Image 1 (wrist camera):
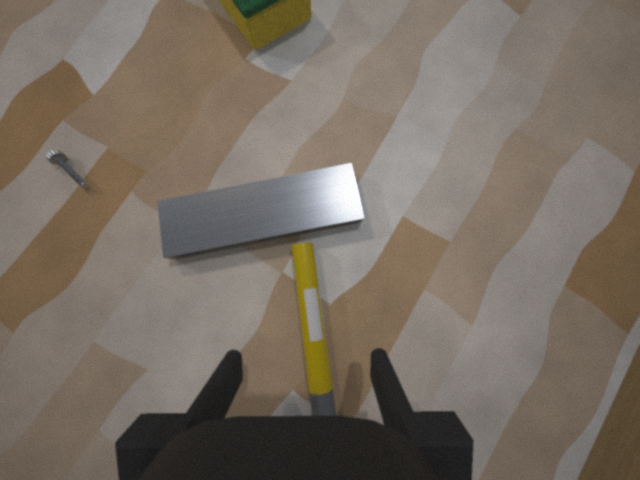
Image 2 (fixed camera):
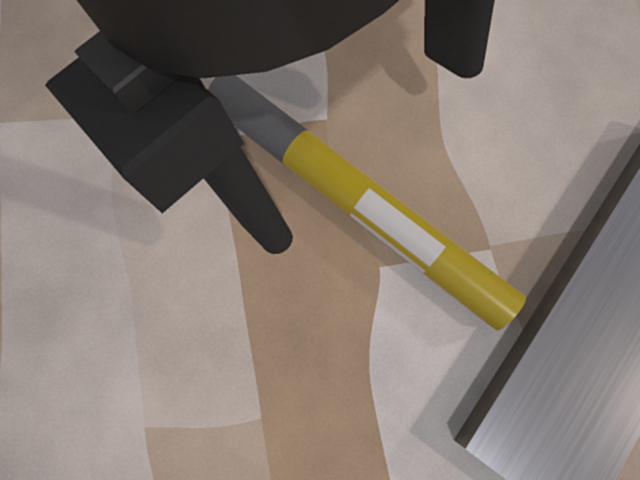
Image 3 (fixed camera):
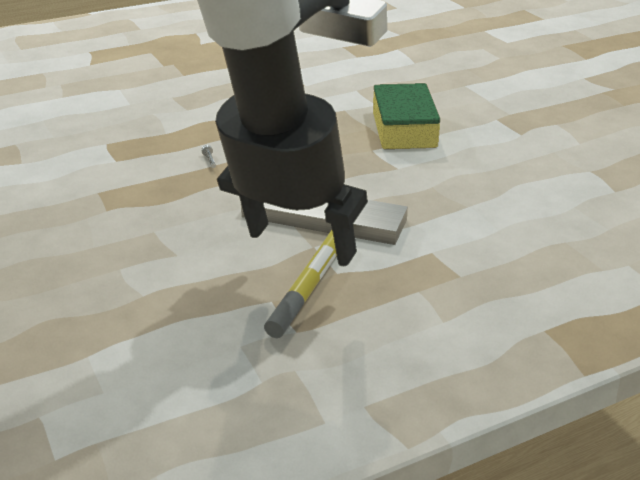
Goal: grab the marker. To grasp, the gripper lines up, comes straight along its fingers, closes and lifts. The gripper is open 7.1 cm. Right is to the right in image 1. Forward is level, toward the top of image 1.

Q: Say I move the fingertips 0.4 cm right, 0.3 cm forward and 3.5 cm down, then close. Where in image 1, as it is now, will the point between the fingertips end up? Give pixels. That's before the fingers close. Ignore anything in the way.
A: (316, 346)

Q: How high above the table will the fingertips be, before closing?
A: 0.9 cm

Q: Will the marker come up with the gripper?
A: Yes.
